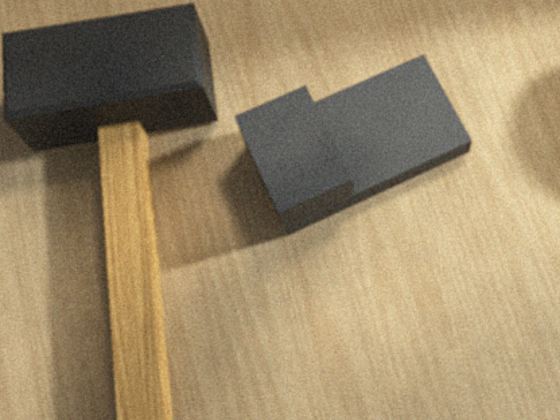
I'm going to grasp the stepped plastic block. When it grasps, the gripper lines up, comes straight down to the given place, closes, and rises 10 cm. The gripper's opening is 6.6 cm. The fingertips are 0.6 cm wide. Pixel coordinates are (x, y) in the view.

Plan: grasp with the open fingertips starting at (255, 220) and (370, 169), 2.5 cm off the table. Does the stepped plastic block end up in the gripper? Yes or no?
Yes
